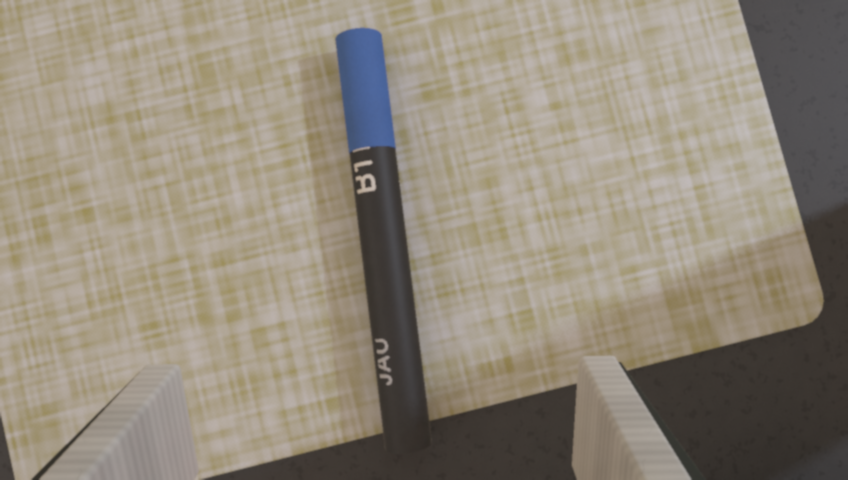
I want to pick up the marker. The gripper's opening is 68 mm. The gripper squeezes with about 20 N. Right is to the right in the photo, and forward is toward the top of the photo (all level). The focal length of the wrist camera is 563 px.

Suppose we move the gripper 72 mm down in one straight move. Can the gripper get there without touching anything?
Yes

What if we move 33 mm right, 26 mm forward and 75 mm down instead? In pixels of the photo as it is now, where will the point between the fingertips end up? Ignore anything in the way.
(511, 266)

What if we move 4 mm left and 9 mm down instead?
(364, 403)
